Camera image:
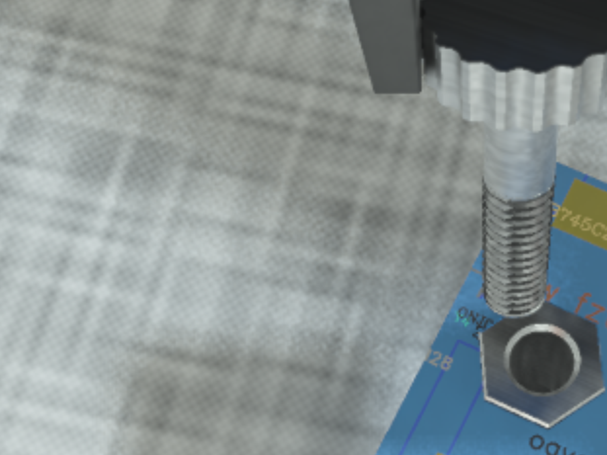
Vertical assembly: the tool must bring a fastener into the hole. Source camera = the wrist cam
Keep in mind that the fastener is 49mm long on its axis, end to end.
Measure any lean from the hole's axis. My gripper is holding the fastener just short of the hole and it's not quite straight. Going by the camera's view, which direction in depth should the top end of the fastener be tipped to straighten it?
Toward the camera
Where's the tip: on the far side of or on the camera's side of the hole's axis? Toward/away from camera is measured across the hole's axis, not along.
far side
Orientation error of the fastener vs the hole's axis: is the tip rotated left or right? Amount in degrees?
3 deg right
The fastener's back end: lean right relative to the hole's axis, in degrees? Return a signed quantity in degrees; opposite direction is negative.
-3
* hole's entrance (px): (542, 359)
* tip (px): (514, 295)
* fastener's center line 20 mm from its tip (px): (517, 198)
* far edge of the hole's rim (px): (546, 329)
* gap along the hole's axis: 5.9 mm
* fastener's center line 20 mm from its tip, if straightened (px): (519, 236)
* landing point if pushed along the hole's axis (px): (512, 309)
